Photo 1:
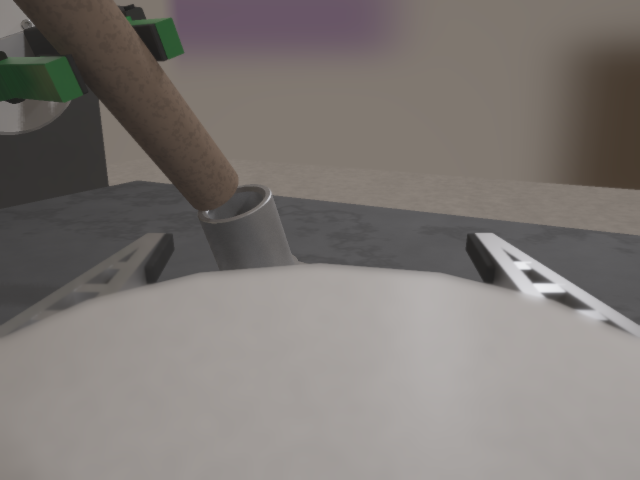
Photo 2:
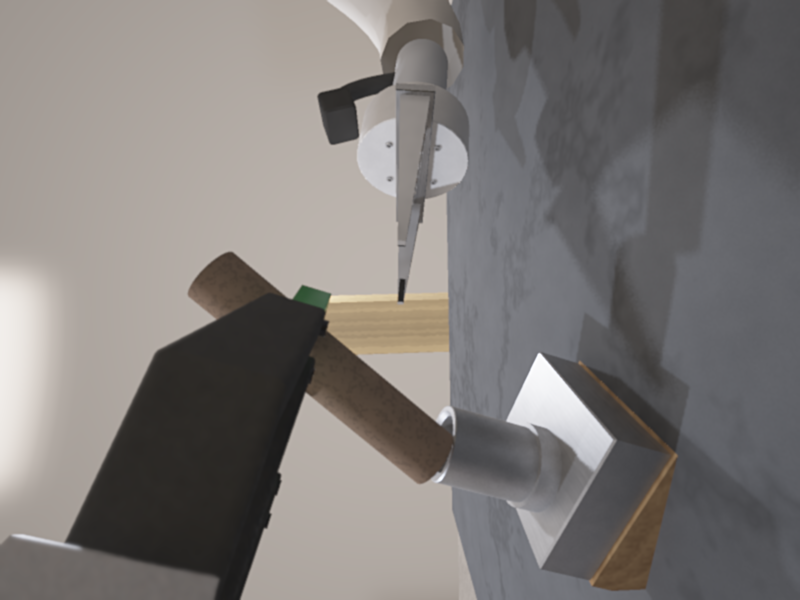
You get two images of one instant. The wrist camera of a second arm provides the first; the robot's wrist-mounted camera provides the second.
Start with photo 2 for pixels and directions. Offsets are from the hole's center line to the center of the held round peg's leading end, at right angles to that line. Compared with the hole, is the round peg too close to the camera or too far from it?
Too close
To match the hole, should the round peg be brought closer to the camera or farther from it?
Farther
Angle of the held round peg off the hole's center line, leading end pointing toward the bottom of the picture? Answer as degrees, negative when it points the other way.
23
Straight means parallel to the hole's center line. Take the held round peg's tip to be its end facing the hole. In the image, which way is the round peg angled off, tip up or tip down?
Tip down
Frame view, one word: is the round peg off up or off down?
down
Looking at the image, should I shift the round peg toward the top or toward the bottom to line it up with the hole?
Shift it toward the top of the image.
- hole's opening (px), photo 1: (234,202)
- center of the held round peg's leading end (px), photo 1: (213,188)
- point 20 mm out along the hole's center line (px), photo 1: (218,159)
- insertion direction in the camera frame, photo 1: [0.24, 0.83, 0.50]
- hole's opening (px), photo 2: (440,442)
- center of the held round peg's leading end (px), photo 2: (433,457)
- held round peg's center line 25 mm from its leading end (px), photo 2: (387,419)
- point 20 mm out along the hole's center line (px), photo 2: (397,431)
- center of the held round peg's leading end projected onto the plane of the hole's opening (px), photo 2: (444,460)
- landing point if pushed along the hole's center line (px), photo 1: (217,198)
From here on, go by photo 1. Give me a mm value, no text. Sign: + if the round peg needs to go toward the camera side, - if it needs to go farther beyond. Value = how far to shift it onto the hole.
9.8
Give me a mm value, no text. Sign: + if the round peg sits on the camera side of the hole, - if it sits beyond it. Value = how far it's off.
-9.8
